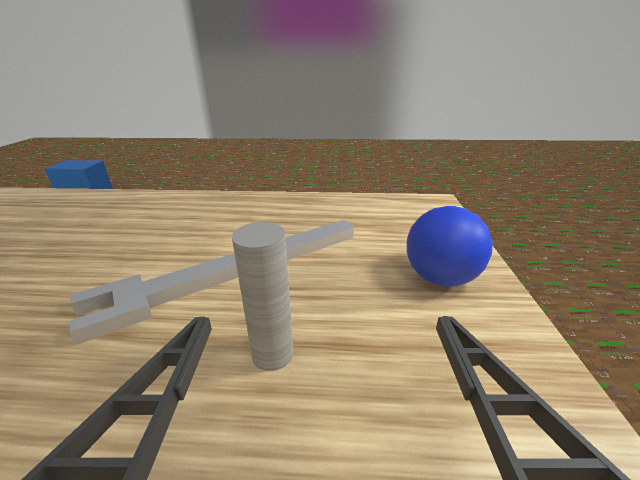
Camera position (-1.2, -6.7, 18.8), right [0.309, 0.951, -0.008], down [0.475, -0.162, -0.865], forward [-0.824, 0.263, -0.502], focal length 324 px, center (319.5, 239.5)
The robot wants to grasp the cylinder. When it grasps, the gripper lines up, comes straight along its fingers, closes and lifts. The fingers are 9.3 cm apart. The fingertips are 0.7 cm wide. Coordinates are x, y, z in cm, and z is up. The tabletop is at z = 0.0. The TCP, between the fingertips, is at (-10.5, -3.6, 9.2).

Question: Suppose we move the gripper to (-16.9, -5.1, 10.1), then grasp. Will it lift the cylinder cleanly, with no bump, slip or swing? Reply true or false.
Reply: false

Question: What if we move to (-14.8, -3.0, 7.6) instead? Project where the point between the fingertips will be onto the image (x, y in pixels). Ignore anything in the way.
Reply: (309, 287)

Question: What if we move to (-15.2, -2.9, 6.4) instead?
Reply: (308, 299)

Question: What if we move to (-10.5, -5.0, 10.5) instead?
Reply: (287, 304)

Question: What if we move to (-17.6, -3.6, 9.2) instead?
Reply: (285, 241)

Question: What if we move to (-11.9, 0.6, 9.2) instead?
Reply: (396, 283)

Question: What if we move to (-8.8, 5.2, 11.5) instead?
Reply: (543, 258)

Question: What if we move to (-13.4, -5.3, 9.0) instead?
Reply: (268, 290)

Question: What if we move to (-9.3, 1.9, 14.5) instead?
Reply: (487, 195)
